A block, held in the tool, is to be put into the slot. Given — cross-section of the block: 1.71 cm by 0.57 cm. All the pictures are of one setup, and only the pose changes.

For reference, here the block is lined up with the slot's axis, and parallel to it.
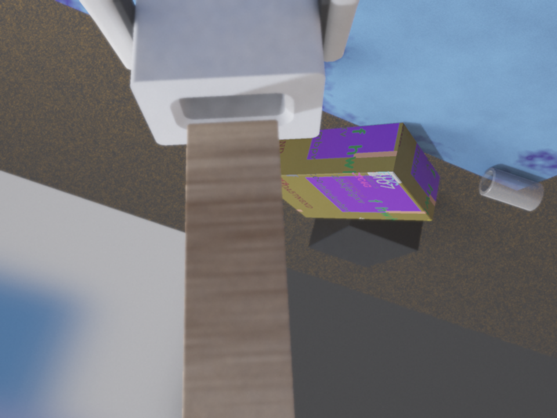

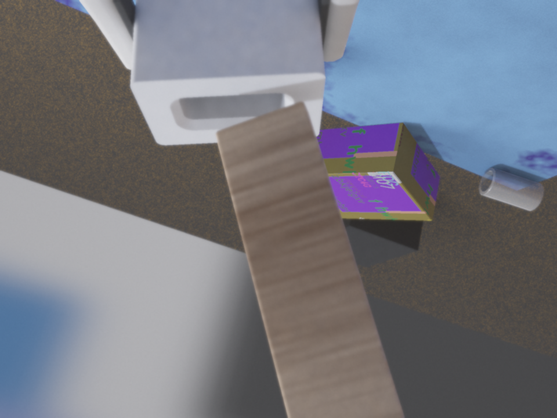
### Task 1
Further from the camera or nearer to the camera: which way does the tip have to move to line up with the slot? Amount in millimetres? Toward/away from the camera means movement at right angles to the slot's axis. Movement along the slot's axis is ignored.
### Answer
further, 4.2 mm
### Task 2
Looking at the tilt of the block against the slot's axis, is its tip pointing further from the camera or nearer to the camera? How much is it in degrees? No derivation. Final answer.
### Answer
nearer, 4.7°
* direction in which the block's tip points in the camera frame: [-0.26, -0.93, 0.27]
